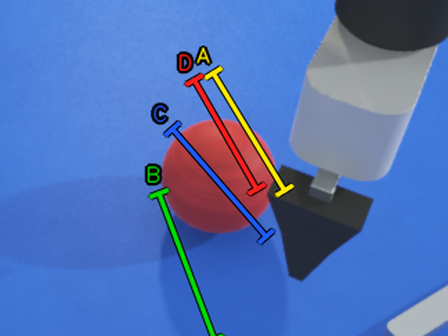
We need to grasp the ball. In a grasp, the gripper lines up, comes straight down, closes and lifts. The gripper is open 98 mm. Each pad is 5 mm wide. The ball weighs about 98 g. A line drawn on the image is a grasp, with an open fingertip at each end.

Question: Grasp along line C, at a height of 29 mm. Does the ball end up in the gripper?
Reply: Yes.
